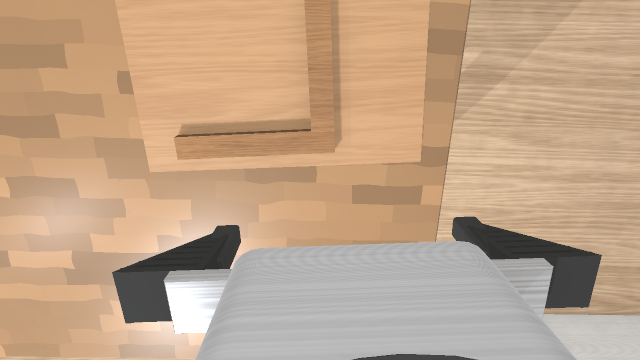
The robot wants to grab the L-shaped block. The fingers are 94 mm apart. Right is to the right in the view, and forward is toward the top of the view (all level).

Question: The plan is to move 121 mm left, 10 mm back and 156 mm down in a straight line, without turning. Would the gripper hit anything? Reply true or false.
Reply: false
